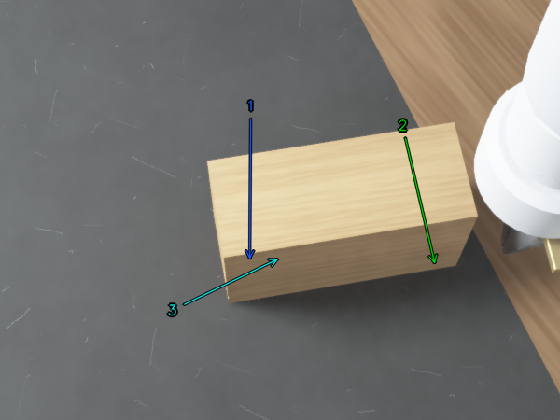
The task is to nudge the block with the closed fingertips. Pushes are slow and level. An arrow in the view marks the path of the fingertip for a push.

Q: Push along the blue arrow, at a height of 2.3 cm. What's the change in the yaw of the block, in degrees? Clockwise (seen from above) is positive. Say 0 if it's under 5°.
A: -37

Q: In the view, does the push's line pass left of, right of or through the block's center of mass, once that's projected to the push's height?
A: Left of it

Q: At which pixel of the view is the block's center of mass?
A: (337, 215)

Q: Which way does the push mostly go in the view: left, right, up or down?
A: down

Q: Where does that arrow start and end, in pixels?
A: From (250, 118) to (249, 258)
